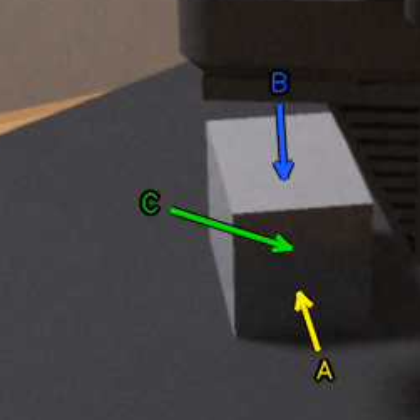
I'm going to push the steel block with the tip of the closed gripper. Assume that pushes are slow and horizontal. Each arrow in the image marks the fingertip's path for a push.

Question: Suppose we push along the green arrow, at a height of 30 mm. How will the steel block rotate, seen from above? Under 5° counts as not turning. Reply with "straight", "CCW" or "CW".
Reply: CCW

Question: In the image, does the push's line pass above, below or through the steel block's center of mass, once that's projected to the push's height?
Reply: Below it

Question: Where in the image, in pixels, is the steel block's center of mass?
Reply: (285, 221)

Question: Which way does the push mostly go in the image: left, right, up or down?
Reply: right

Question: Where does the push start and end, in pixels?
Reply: From (172, 210) to (289, 247)
